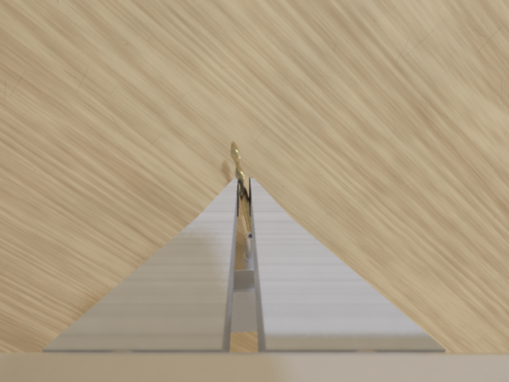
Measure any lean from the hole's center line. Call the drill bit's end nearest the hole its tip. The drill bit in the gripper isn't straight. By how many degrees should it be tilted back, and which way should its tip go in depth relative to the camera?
3°, tip toward the camera
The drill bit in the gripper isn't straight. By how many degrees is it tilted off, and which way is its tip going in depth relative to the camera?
3°, tip away from the camera
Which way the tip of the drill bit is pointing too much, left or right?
It points too much to the right.
